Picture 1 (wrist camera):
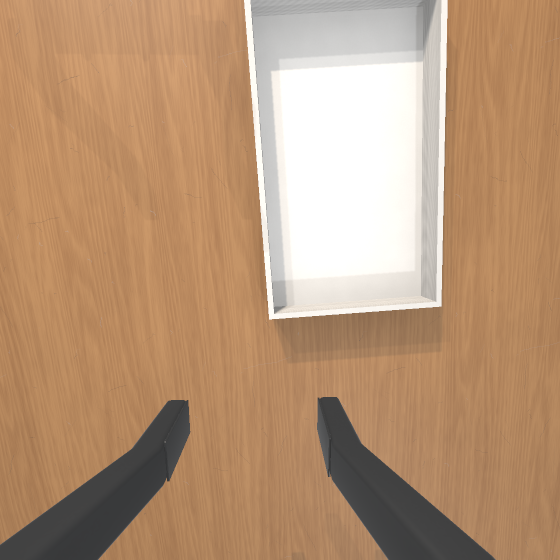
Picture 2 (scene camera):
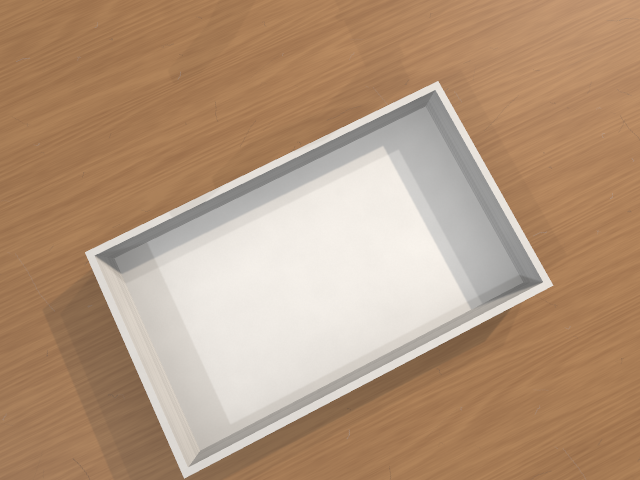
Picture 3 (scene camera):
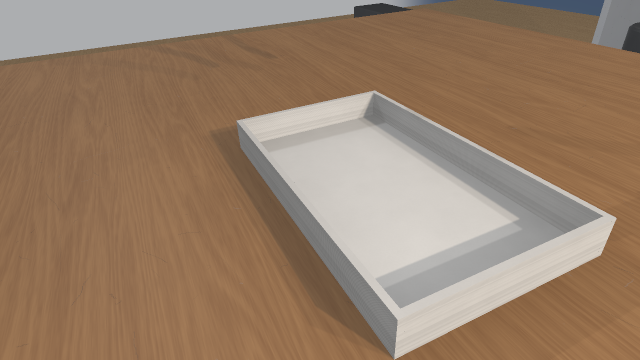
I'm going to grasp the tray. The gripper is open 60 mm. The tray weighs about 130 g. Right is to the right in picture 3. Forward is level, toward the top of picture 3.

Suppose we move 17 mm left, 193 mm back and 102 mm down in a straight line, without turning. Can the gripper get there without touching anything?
No.
